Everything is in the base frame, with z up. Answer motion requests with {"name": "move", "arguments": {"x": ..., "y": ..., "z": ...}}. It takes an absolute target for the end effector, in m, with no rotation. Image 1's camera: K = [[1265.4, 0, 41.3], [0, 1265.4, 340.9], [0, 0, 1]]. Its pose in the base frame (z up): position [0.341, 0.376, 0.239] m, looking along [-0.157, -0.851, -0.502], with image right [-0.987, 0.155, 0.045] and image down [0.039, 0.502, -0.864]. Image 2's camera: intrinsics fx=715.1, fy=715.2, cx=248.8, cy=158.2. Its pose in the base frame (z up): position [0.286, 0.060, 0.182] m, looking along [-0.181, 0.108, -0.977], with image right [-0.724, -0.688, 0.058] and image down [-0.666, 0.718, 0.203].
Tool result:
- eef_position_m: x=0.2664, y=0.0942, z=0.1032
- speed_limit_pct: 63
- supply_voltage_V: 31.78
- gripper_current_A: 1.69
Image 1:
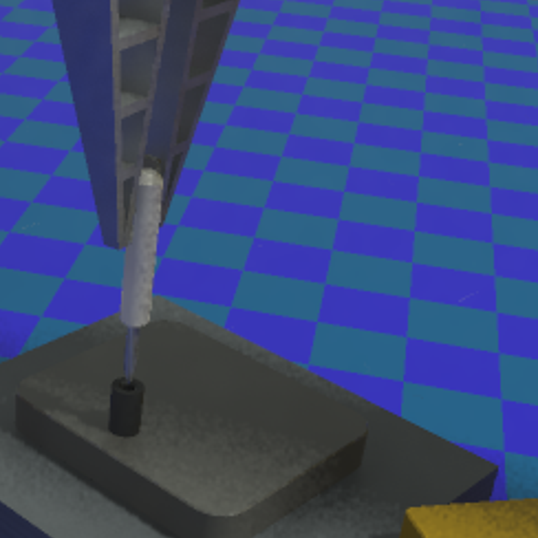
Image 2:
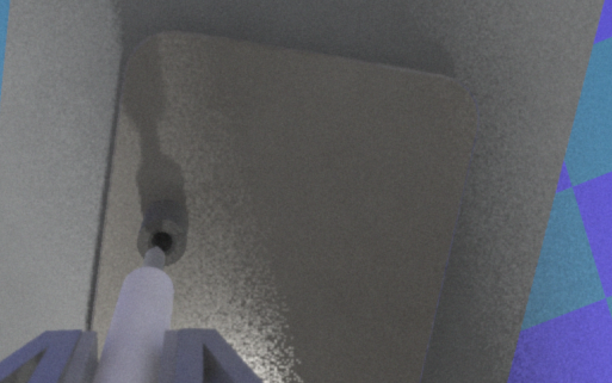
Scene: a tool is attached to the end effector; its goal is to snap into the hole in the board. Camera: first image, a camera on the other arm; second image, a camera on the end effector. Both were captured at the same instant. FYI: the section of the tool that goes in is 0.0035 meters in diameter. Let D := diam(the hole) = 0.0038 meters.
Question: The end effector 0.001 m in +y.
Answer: {"name": "move", "arguments": {"x": 0.2664, "y": 0.0952, "z": 0.1032}}
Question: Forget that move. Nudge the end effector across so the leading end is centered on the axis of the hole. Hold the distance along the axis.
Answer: {"name": "move", "arguments": {"x": 0.2662, "y": 0.0933, "z": 0.1032}}
